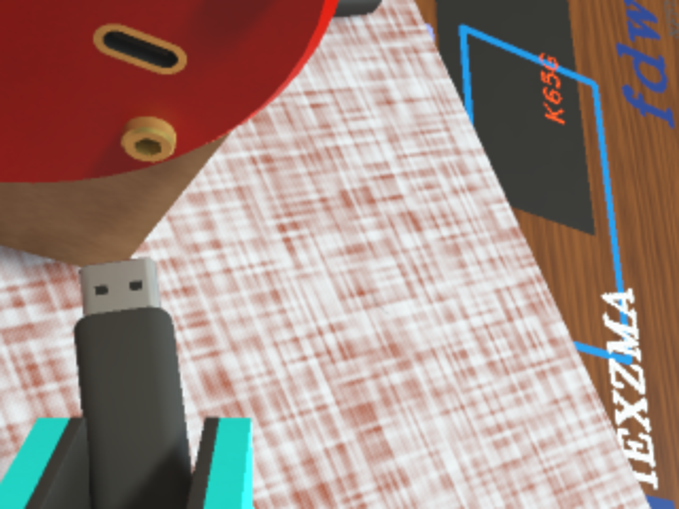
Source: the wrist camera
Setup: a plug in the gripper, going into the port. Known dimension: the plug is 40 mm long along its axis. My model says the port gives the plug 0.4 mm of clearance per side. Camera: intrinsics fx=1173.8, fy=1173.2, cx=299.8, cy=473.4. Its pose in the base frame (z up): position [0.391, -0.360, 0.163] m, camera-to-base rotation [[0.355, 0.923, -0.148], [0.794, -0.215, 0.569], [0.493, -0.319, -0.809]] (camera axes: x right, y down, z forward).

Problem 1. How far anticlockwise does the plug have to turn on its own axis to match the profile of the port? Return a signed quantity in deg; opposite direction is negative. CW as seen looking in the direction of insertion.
-30
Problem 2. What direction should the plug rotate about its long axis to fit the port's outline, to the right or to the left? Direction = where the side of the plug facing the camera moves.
Right
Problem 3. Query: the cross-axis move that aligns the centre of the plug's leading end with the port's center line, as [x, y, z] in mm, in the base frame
[0.0, 0.0, 3.0]
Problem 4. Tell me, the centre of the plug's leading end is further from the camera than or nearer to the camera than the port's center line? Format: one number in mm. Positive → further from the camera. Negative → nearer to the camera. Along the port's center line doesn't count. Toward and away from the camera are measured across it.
2.8
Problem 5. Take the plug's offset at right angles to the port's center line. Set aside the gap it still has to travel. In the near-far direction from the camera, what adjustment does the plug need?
Move it nearer the camera.
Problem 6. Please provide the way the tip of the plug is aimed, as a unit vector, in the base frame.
[-0.97, 0.26, -0.01]
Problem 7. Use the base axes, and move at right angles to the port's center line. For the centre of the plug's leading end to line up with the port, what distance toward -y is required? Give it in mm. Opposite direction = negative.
0.0
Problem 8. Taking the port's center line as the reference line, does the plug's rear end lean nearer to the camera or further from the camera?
Further
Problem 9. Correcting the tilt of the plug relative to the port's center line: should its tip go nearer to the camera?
No
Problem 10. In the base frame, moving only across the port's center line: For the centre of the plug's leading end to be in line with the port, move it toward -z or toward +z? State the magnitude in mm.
+z, 3.0 mm
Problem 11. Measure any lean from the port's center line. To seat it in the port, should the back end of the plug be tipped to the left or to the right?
left
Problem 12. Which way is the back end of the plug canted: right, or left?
It's canted right.
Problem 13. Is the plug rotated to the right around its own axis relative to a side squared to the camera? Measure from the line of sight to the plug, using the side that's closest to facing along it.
No
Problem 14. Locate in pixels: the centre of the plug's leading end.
(117, 265)
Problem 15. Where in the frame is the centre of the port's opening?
(140, 49)
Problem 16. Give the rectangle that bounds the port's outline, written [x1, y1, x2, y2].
[102, 30, 178, 67]
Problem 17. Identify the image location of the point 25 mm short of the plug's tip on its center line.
(141, 485)
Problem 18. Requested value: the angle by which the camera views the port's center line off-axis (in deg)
49°
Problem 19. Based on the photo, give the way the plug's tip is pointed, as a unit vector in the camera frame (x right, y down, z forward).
[-0.15, -0.94, 0.30]
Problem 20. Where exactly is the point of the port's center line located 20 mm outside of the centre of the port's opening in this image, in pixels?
(131, 197)
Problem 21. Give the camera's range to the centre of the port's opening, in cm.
14.3 cm
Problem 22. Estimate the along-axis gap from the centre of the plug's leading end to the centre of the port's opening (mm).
26.8 mm
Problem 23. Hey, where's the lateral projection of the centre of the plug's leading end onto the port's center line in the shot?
(128, 252)
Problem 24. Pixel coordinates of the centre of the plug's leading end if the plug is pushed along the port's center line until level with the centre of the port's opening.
(130, 65)
